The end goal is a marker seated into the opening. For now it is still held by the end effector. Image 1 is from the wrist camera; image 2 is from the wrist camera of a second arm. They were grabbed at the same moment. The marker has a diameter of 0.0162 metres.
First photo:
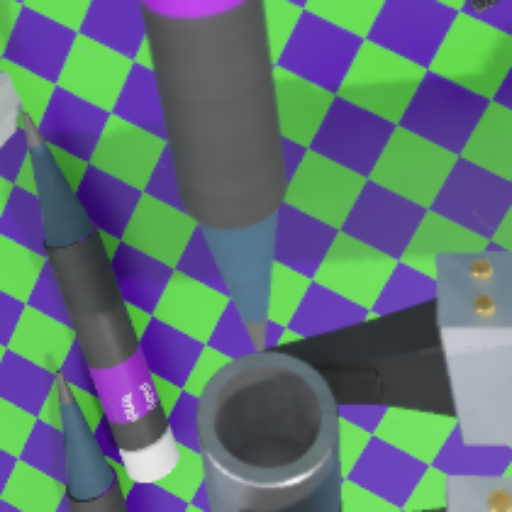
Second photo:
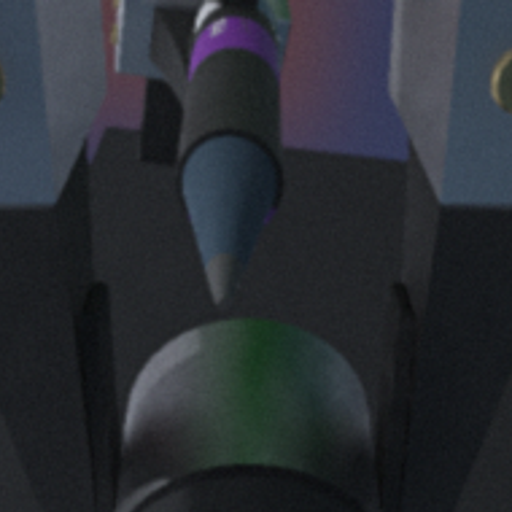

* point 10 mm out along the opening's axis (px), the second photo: (247,374)
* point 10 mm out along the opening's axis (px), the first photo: (263,382)
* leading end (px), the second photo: (223,305)
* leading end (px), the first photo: (259,347)
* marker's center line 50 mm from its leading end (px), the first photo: (223,129)
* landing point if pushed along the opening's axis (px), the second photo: (220,420)
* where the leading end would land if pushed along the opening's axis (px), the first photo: (268,430)
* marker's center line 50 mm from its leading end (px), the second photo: (230,154)

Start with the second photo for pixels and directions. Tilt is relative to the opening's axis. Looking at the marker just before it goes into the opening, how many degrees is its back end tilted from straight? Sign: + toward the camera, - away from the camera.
-3°

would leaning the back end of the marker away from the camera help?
no
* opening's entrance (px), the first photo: (266,414)
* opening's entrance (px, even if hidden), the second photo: (247,424)

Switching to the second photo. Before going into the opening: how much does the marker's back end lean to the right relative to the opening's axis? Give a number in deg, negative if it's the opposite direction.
1

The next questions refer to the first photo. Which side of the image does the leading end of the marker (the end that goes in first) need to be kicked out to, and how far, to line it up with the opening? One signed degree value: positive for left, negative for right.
3°

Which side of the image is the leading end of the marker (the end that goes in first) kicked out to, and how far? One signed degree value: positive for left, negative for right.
-3°
